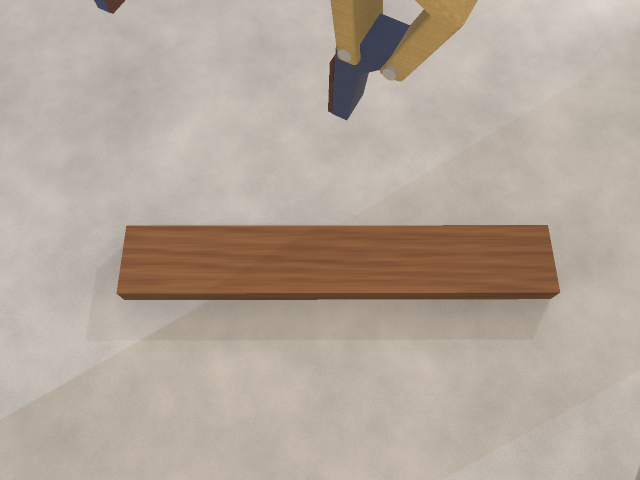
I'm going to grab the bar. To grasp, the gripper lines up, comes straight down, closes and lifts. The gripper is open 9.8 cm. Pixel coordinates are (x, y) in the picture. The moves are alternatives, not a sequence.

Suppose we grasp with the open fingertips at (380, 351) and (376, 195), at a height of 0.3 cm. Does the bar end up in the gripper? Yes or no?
Yes

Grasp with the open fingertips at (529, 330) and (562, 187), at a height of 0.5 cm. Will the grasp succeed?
No.

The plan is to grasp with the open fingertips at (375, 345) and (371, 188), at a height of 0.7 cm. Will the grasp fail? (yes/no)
no

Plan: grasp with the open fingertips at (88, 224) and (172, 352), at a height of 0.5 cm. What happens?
It slips out as the fingers close.

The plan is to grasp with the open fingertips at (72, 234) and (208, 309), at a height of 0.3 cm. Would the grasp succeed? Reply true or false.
false

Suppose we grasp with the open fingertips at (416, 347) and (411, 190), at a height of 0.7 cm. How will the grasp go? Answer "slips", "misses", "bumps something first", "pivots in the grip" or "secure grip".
secure grip

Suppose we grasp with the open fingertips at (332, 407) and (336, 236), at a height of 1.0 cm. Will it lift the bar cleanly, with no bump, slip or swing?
No.

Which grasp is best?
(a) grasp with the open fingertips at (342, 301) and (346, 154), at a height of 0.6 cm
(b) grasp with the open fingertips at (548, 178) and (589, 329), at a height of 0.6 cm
(a)

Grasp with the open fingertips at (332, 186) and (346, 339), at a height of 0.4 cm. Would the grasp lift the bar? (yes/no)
yes

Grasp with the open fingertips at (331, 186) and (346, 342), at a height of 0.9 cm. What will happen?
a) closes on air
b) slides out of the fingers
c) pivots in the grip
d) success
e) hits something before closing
d
